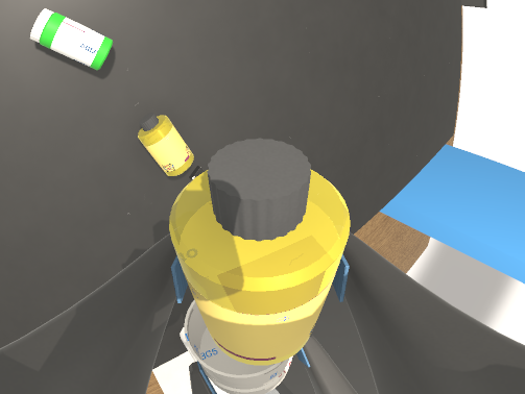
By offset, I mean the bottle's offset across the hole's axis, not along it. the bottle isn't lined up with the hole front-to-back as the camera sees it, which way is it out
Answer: back, away from the camera
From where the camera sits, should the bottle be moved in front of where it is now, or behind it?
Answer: in front
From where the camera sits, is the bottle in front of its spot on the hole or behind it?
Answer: behind
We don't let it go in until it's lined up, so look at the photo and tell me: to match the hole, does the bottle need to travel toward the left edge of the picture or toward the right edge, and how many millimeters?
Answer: Toward the left edge, 9.0 mm
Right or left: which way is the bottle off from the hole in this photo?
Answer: It's off to the right.
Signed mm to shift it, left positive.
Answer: 9.0 mm
